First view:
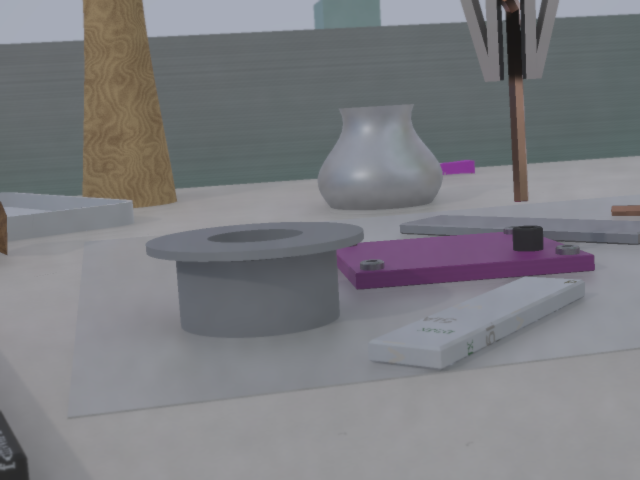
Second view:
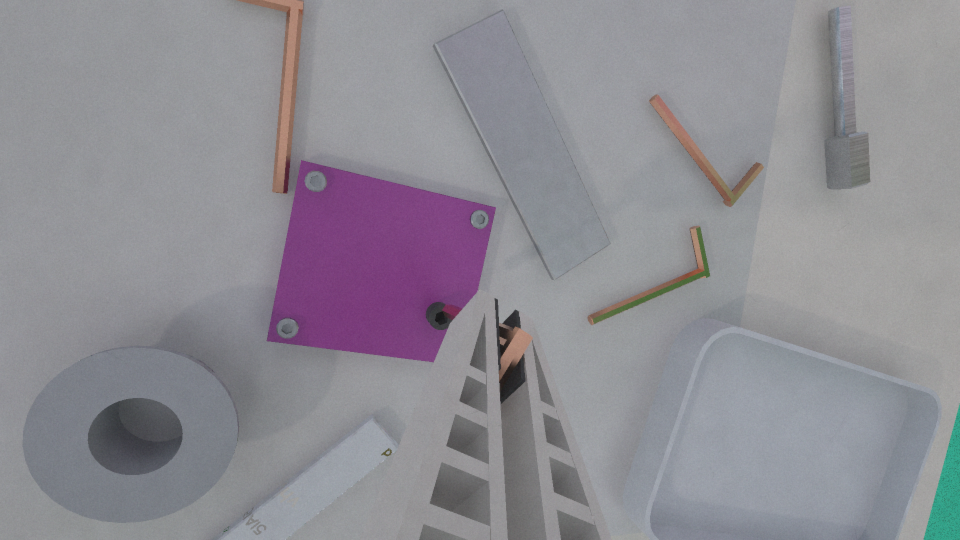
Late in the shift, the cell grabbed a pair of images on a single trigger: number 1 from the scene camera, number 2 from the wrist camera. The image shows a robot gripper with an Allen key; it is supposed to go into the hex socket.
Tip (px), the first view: (521, 201)
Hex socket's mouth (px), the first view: (527, 227)
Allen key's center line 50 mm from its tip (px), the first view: (513, 29)
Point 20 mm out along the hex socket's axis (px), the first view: (525, 158)
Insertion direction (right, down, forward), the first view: [0.06, 0.99, 0.14]
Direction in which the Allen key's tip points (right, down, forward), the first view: [0.05, 1.00, 0.03]
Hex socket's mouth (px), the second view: (441, 318)
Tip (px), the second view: (448, 310)
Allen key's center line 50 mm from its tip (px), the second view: (506, 335)
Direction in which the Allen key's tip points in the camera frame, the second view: [-0.33, -0.04, 0.94]
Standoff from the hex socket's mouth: 7.1 mm
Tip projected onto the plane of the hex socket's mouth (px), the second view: (443, 306)
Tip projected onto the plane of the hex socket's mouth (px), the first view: (522, 225)
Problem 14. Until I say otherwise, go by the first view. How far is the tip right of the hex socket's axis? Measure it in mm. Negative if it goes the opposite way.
-1.5
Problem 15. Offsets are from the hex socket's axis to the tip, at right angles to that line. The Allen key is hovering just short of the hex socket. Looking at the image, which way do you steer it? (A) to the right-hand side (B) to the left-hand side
A
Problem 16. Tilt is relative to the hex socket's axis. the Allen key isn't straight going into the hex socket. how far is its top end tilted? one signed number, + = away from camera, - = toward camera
+6°
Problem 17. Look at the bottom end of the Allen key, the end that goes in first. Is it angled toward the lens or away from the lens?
toward
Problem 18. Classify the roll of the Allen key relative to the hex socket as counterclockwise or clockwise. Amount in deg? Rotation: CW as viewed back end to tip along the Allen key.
Clockwise, 24 deg
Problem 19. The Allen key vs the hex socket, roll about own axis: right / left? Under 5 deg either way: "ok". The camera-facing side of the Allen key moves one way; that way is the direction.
Left
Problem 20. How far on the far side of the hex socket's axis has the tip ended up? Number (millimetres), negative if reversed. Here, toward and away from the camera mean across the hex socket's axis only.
3.9
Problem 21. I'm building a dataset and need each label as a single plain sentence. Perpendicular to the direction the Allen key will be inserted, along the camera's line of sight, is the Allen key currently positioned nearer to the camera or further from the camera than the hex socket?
It is positioned further from the camera.
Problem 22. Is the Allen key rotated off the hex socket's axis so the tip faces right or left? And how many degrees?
Right, 1 deg
